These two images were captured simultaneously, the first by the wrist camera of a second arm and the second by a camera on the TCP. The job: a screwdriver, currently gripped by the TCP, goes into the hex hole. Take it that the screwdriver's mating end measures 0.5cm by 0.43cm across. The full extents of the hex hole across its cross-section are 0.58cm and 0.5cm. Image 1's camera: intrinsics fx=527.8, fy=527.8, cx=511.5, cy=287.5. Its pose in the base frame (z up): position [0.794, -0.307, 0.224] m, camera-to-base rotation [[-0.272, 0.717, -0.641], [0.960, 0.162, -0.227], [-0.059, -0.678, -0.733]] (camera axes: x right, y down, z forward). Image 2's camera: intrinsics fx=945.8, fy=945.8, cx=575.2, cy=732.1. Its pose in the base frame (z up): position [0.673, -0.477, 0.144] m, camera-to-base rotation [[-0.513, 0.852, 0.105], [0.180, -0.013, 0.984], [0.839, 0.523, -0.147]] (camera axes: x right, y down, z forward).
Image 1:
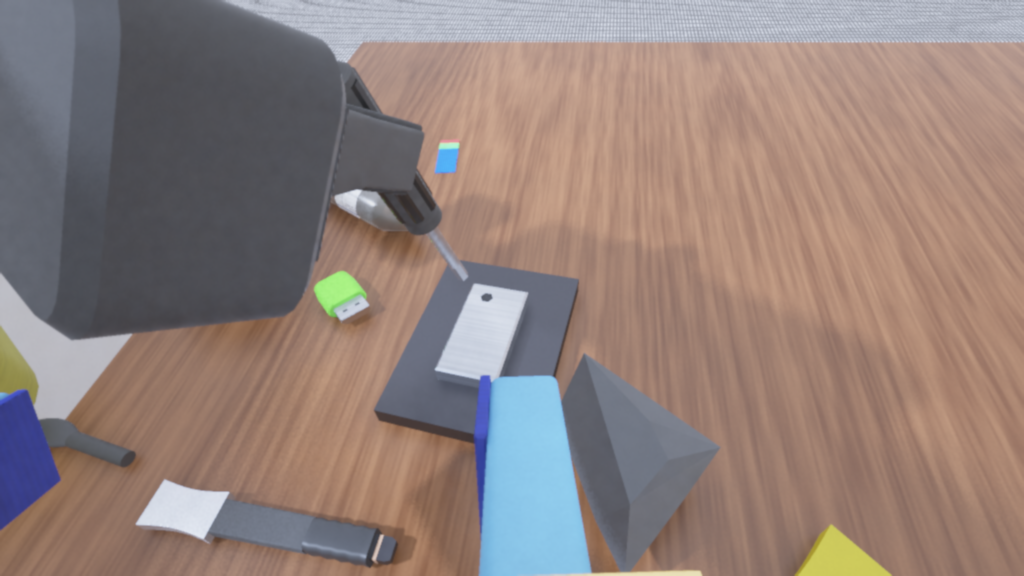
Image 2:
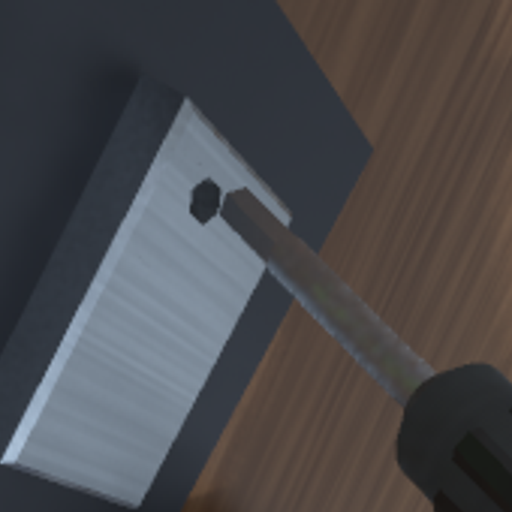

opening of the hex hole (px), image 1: (486, 297)
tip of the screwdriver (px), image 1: (463, 276)
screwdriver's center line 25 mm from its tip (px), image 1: (439, 242)
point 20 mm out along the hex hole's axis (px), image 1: (482, 264)
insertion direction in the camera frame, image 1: [0.06, 0.68, 0.73]
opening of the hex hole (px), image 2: (205, 201)
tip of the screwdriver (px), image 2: (237, 207)
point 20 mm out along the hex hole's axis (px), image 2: (334, 274)
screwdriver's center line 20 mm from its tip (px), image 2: (340, 310)
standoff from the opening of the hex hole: 11.6 mm
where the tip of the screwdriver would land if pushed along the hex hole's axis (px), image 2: (158, 162)
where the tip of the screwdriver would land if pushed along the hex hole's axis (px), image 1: (466, 294)
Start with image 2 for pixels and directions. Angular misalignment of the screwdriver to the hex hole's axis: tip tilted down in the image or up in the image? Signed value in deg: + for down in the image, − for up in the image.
-12
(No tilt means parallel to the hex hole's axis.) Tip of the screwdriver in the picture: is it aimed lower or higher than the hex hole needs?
higher
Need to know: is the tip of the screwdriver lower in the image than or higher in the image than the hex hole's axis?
higher
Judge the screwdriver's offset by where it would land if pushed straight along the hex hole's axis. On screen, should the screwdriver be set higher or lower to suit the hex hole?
lower
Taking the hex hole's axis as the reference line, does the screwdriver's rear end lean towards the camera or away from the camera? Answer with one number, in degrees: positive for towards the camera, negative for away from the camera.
12
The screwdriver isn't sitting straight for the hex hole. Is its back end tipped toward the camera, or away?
Toward
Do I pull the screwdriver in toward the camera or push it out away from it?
Push it out away from the camera, 9.1 mm.
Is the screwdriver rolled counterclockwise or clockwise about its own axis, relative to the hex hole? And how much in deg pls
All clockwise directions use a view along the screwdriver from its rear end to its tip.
6° clockwise
